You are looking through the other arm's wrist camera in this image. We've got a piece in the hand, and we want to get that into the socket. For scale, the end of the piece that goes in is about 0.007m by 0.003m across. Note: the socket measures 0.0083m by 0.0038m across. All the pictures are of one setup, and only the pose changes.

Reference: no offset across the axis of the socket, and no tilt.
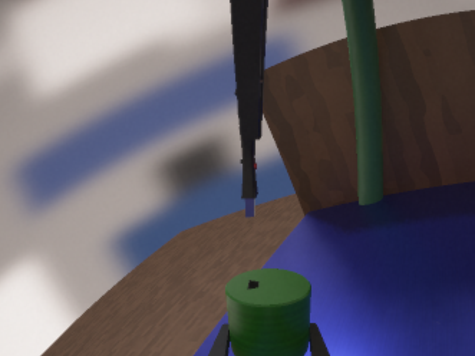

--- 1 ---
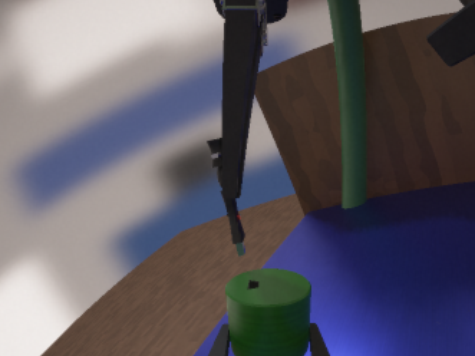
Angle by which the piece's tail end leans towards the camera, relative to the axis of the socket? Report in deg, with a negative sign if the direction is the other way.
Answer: -1
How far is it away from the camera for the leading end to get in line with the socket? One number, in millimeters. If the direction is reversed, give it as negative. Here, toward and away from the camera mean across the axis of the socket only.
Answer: -32.5
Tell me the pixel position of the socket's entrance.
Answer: (253, 284)

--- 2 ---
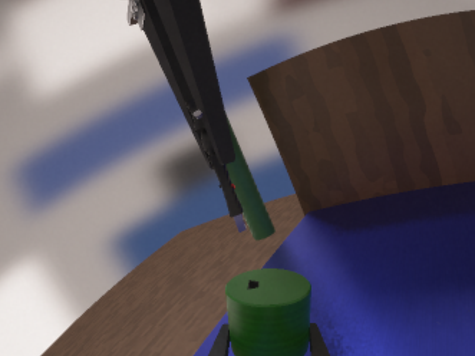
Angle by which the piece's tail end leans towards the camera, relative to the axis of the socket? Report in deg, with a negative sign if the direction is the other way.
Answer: -4
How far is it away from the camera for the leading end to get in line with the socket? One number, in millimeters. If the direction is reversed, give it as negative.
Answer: -11.8
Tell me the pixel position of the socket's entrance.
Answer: (253, 284)

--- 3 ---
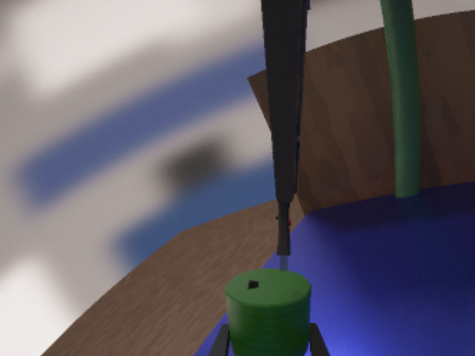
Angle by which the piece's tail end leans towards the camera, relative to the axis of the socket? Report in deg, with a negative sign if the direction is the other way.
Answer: -1
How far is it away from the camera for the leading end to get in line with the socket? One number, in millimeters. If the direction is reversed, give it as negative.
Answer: +0.8
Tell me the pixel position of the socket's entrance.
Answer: (253, 284)

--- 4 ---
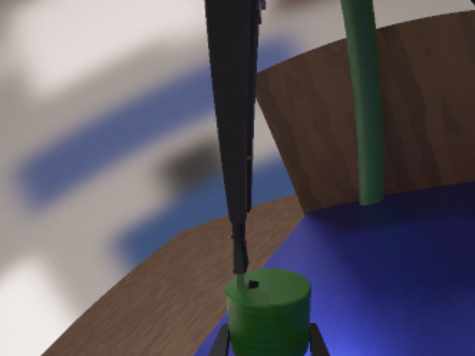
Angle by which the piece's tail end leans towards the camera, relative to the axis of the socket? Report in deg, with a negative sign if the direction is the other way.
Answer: 0
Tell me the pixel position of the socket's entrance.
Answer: (253, 284)

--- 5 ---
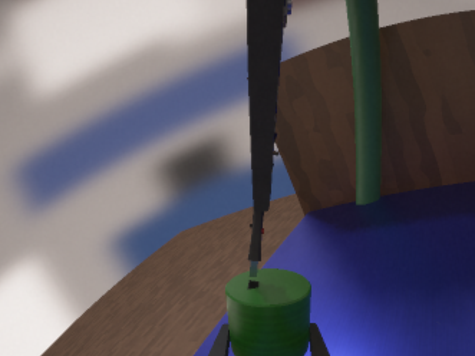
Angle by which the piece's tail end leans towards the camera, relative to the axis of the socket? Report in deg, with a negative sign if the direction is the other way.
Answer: -8
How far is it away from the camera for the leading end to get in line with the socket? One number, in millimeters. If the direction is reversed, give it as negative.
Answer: -2.8
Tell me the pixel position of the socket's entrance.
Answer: (253, 284)

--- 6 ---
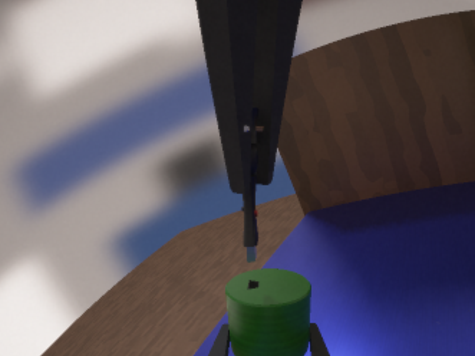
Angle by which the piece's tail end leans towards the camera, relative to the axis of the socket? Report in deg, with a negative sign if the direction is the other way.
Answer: 0
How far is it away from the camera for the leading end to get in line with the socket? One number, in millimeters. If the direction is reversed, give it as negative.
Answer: +0.2
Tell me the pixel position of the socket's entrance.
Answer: (253, 284)

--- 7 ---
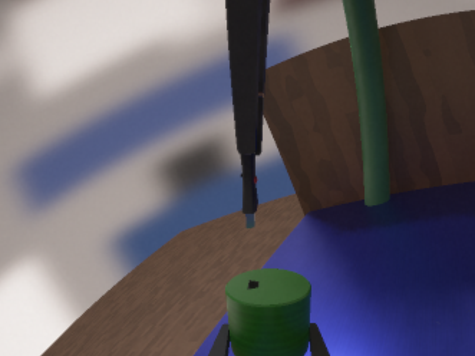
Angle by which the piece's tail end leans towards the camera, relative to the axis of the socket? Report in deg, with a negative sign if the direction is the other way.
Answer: +9
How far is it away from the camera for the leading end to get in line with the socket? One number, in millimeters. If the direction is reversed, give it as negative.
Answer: -4.8
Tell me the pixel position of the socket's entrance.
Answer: (253, 284)
